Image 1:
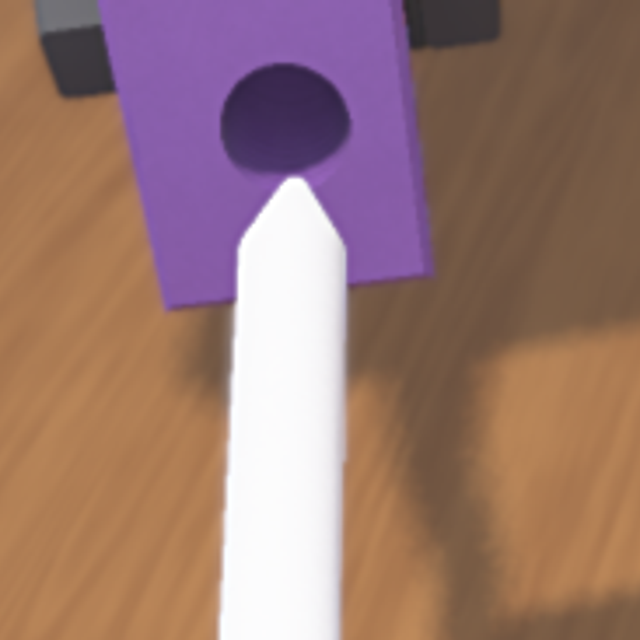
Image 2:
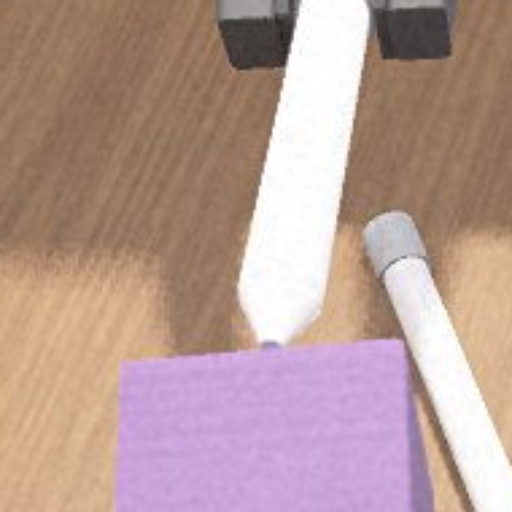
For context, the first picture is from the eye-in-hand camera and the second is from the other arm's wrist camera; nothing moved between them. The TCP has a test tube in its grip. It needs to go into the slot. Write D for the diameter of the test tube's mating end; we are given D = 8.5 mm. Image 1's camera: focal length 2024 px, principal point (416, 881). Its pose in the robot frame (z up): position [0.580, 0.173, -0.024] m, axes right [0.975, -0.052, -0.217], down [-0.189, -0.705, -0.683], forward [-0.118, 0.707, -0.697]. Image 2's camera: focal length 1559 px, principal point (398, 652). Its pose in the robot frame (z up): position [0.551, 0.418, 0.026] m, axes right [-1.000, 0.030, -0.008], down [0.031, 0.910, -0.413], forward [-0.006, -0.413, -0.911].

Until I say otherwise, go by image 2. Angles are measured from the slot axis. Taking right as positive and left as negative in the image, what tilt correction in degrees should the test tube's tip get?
7°
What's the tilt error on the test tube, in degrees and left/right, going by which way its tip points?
7° left
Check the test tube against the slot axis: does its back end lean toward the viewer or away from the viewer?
away
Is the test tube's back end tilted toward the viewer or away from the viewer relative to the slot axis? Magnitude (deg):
18 deg away
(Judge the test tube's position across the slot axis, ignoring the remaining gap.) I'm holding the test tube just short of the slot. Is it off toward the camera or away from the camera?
It's off away from the camera.
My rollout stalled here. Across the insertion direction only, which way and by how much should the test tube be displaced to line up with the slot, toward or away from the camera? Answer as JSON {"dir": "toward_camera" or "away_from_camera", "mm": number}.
{"dir": "toward_camera", "mm": 1.5}
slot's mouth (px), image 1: (285, 129)
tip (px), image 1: (295, 188)
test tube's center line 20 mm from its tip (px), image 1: (289, 373)
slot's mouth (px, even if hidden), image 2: (274, 421)
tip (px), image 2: (270, 346)
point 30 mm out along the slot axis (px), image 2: (274, 158)
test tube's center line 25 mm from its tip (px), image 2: (300, 193)
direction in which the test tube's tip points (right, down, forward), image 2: [-0.07, 0.77, -0.63]
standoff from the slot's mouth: 9.1 mm
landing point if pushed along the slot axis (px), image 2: (270, 429)
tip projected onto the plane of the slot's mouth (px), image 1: (295, 144)
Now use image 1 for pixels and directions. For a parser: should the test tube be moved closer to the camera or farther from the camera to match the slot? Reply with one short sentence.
It should be moved closer to the camera.
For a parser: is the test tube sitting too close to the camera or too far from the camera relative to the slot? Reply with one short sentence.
It is too far from the camera.
